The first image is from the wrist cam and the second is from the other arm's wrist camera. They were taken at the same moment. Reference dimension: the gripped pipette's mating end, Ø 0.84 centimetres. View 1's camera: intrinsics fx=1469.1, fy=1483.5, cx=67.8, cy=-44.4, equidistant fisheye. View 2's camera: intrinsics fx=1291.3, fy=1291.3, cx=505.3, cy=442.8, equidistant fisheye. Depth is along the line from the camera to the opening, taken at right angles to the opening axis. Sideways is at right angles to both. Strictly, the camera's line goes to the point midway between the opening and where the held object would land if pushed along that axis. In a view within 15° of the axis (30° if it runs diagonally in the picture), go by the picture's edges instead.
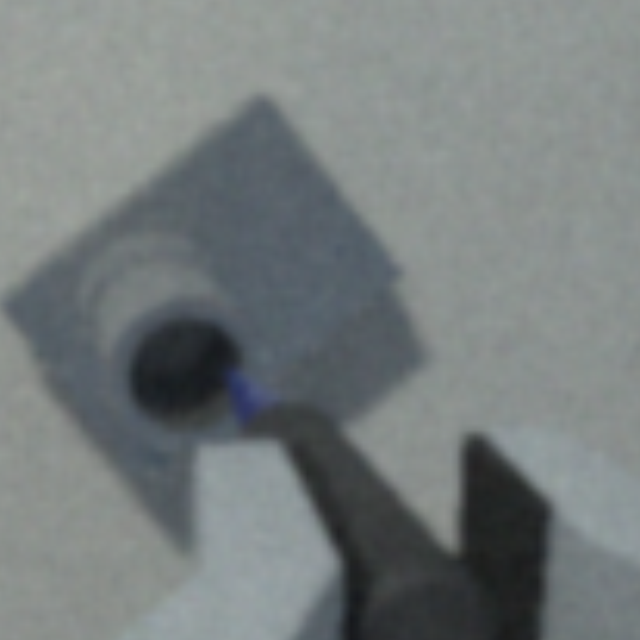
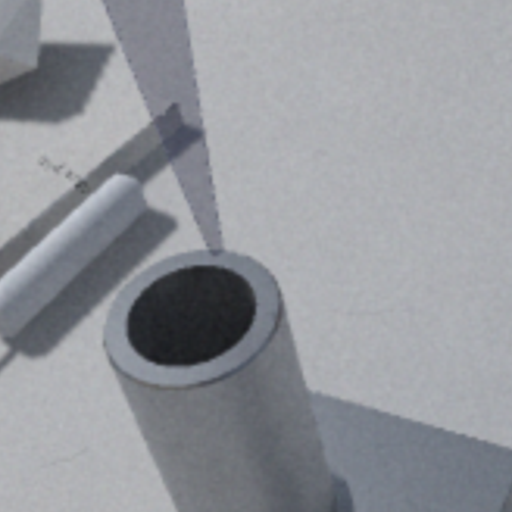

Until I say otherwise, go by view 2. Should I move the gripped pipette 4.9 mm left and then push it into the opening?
Yes. It's already straight, so go ahead.
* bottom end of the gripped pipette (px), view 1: (234, 375)
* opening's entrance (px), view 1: (187, 376)
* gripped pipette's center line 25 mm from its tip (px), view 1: (263, 418)
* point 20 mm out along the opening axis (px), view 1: (203, 408)
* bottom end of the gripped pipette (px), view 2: (216, 250)
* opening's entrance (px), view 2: (190, 314)
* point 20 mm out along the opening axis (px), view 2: (146, 184)
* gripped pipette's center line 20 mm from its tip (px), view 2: (175, 110)
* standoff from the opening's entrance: 6.3 mm
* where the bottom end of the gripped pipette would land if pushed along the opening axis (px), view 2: (228, 288)
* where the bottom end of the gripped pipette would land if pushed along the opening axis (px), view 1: (228, 366)
